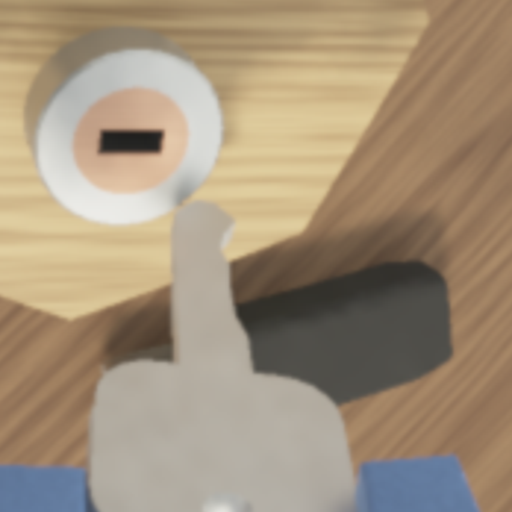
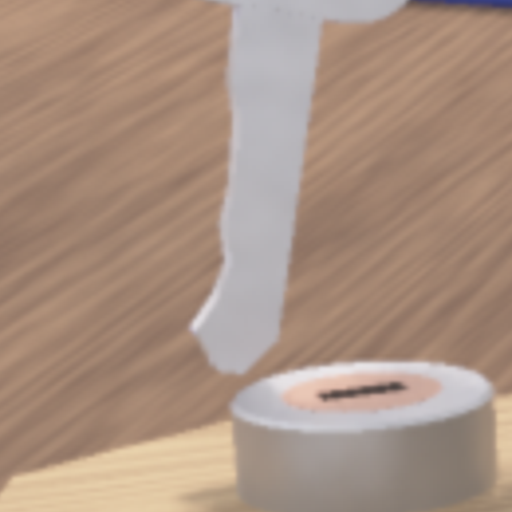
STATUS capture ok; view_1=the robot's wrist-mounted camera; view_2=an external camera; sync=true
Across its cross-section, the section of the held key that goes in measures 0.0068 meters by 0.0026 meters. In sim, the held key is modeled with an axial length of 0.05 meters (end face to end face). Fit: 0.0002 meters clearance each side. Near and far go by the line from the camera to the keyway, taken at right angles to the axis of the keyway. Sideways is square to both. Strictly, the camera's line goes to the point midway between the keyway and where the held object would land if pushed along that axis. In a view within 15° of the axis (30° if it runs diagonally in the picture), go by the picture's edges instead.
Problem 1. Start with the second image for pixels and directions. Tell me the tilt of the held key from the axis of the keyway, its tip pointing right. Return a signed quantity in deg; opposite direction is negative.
-12
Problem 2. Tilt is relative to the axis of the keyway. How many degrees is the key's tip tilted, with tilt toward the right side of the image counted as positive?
-12°
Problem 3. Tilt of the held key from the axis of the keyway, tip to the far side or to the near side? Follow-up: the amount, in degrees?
Near side, 9°
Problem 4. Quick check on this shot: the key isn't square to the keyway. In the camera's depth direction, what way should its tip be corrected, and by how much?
Away from the camera, 9°
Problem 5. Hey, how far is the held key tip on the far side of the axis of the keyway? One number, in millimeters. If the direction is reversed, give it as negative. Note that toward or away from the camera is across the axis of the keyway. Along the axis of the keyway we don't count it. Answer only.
+5
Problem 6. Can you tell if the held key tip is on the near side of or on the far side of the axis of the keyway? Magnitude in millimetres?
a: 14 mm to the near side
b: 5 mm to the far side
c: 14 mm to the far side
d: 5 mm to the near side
b
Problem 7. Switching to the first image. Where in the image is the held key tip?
(202, 210)
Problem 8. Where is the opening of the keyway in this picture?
(131, 142)
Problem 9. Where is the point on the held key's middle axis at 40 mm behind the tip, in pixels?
(220, 473)
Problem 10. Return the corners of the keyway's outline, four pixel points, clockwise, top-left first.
(100, 129), (165, 130), (161, 154), (97, 154)
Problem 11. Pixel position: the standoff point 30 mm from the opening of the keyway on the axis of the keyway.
(217, 294)
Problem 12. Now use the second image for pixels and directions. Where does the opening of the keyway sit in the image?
(361, 391)
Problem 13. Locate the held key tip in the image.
(228, 370)
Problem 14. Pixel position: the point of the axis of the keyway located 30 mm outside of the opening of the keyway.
(337, 5)
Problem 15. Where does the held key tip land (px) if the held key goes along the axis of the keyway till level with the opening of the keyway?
(229, 385)
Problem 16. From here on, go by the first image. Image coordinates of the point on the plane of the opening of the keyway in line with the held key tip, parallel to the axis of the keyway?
(199, 205)
